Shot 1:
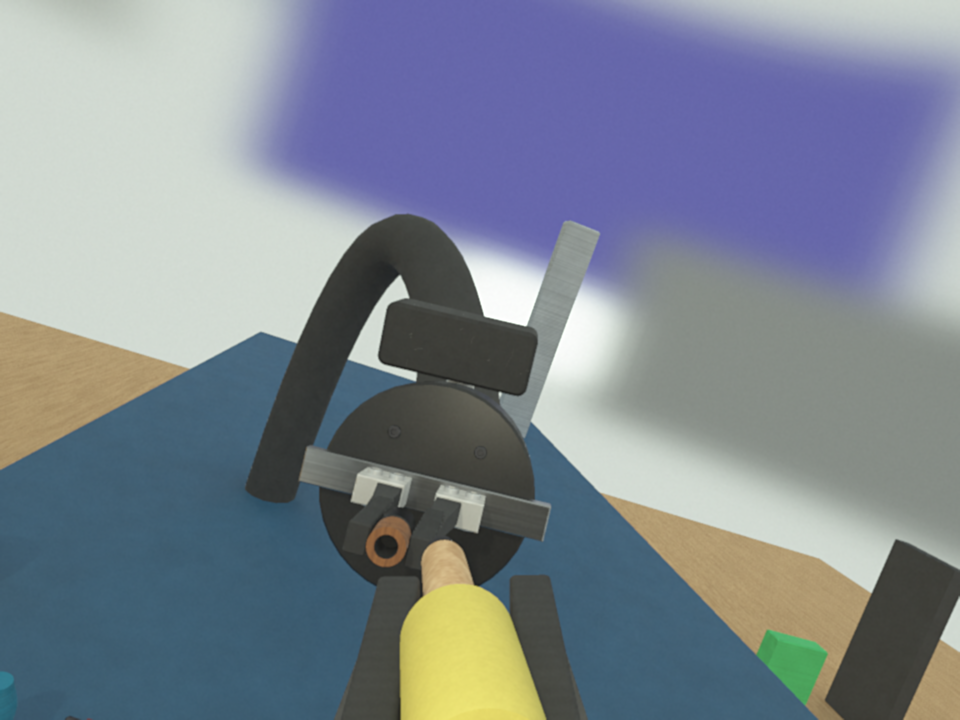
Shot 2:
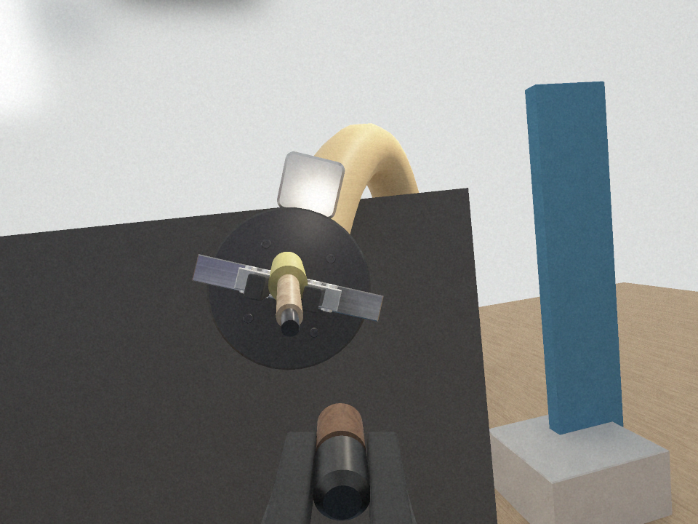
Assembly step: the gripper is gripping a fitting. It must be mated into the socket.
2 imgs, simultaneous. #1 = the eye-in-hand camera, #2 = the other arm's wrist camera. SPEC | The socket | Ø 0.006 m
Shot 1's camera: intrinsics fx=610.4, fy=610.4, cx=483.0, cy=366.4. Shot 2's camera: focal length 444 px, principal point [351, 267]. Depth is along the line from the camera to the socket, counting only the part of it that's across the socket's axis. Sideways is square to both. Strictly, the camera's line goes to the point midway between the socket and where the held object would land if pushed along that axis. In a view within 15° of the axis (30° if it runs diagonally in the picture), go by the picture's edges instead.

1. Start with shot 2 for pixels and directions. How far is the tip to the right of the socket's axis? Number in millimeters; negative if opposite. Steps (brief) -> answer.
Tip at [290, 328], socket at [339, 424]
Gap along the axis ≈ 29.8 mm
Pushed straight in, it lands at [277, 375]
Its miss has a component of 67.0 px to the left
Scale that way ≈ 4.64 px/mm
Offset = 67.0 / 4.64 = 14.4 mm
Final answer: -14.4
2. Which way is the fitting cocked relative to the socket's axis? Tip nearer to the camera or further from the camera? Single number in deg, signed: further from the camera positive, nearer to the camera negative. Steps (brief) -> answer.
Tip at [290, 328]
50 mm back along its center line: [288, 280]
If it were straight, that would be at [301, 285]
The difference has a component of 3.6 px nearer to the camera
At about 2.51 px/mm, that's 3.6 / 2.51 = 1.4 mm
Its rear end leans asin(1.4 / 50) = 2° that way, so its tip points further from the camera
Final answer: +2
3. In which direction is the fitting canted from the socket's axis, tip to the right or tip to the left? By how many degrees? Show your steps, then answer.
Tip at [290, 328]
50 mm back along its center line: [288, 280]
If it were straight, that would be at [301, 285]
The difference has a component of 14.3 px to the left
At about 2.59 px/mm, that's 14.3 / 2.59 = 5.5 mm
Its rear end leans asin(5.5 / 50) = 6° that way, so its tip points to the right
Final answer: Right, 6 degrees
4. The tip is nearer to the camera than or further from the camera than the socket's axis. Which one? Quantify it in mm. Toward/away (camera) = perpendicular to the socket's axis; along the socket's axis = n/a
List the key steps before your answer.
Shot 2: tip at [290, 328], socket at [339, 424]
Shot 1: tip at [441, 547], socket at [386, 546]
Let g be the gap along the axis, d the offset away from shot 2's camera, and s the offset to the right in shot 2
s ≈ -14.5 mm
In shot 2 it looks 25.7 mm out along the axis: 0.51 g - 0.85 d - 0.12 s = 25.7
In shot 1 it looks -4.7 mm out along the axis: 0.31 g + 0.89 d + 0.34 s = -4.7
Solving: g = 30.0 mm, d = -10.2 mm
Final answer: Nearer, 10.2 mm
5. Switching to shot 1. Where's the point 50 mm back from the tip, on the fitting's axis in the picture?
[461, 663]
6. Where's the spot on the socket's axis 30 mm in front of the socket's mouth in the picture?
[362, 590]
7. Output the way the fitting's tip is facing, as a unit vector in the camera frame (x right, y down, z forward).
[-0.12, 0.02, 0.99]
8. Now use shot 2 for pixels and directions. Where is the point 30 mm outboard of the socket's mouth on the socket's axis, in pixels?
[337, 366]
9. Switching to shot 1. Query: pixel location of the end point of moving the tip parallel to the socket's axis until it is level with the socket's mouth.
[448, 513]
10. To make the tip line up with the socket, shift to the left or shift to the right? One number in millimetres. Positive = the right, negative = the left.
-11.4
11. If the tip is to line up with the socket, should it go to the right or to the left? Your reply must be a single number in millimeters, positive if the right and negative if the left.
-11.4
